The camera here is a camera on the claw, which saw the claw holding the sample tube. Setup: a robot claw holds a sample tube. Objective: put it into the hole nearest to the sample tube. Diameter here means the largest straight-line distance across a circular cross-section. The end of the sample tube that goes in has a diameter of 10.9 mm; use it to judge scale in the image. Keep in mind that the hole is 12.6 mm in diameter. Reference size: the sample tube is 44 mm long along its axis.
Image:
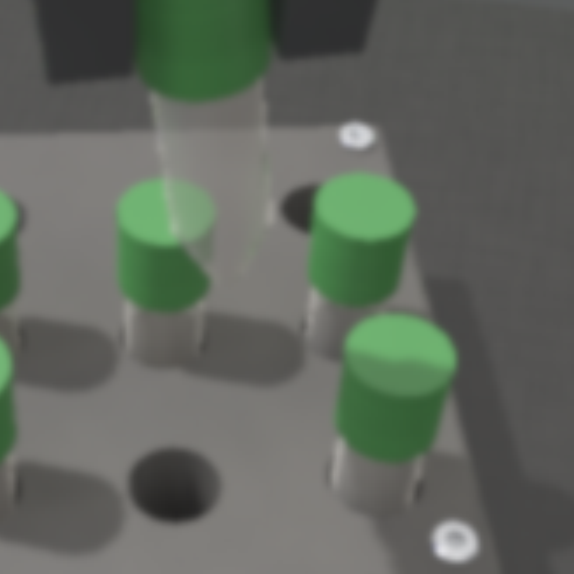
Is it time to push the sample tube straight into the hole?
No. Tilt the sample tube's back end 7° to the right and 2° further from the camera, pivoting on its tip. Move the sample tube 5.2 mm to the left and 1.2 mm nearer to the camera. Then slide it straight in.
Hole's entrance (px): (174, 484)
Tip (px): (227, 279)
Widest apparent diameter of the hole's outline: 95 px
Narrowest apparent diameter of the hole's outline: 77 px
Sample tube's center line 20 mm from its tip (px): (213, 146)
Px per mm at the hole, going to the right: 7.6
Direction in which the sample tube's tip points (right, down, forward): [0.13, 0.67, 0.73]
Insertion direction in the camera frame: [0.01, 0.70, 0.71]
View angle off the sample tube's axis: 43°
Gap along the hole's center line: 37.7 mm
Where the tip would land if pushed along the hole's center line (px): (213, 479)
